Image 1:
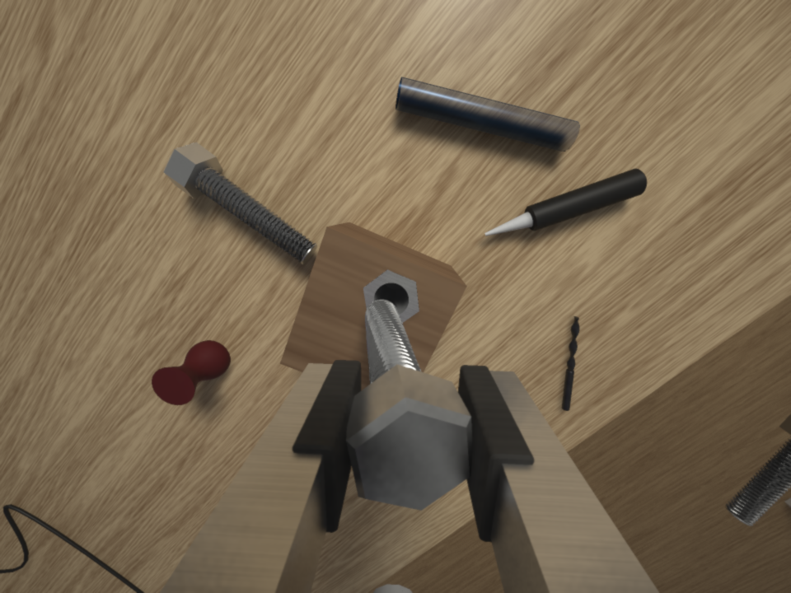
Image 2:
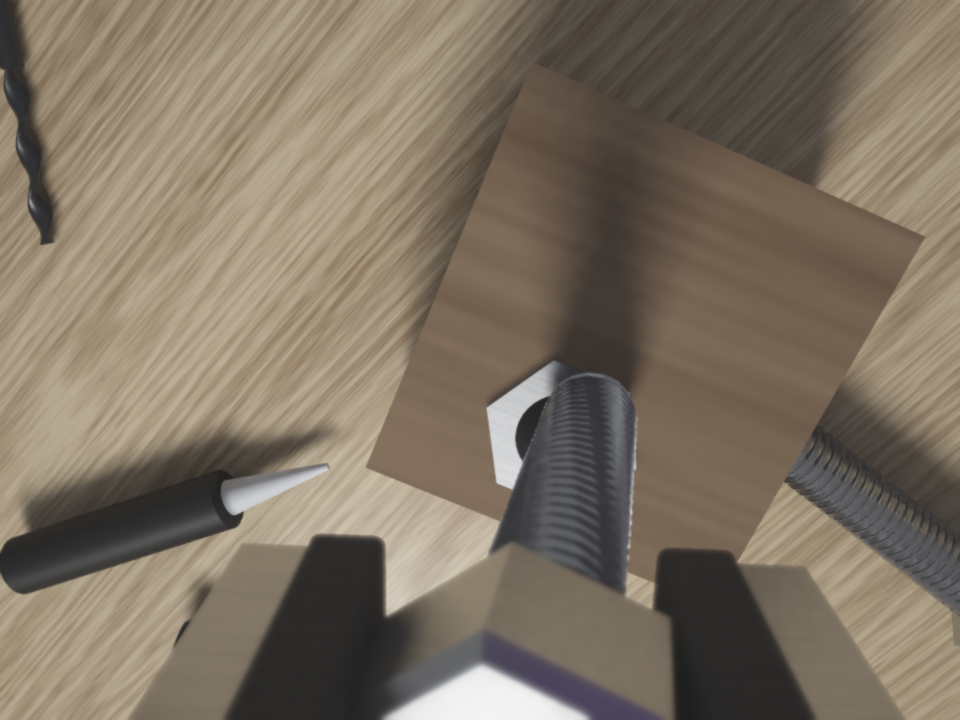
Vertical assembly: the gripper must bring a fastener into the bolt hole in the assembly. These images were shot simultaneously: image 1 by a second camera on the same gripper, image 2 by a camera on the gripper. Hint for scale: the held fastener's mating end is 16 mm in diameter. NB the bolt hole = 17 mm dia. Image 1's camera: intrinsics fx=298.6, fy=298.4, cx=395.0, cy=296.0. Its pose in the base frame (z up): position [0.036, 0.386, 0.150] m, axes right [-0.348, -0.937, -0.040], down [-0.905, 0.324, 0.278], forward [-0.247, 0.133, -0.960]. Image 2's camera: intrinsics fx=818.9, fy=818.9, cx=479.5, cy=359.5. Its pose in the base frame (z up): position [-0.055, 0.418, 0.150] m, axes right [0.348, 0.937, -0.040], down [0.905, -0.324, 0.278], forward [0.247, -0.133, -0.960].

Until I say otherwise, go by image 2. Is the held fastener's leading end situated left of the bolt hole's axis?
no

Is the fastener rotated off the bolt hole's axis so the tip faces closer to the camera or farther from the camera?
farther

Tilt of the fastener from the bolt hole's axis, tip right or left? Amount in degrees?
9° right

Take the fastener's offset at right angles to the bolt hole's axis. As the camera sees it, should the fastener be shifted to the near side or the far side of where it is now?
the far side

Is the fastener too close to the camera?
Yes.
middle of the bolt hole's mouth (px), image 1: [391, 299]
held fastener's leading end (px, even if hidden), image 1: [381, 314]
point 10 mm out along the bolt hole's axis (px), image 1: [390, 306]
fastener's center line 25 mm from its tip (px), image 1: [386, 335]
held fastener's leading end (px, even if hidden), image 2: [590, 414]
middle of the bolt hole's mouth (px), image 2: [562, 438]
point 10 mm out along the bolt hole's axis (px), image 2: [565, 460]
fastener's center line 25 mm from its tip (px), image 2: [578, 471]
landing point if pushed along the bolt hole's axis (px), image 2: [588, 406]
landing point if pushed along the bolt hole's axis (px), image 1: [382, 311]

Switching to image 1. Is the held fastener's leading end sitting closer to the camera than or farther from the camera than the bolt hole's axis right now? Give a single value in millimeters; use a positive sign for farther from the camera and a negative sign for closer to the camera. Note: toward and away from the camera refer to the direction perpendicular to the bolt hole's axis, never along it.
7.0

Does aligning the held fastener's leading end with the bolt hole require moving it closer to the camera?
yes

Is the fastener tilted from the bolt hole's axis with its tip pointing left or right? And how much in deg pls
9° left

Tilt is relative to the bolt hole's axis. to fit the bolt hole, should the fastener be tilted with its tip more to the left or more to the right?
right
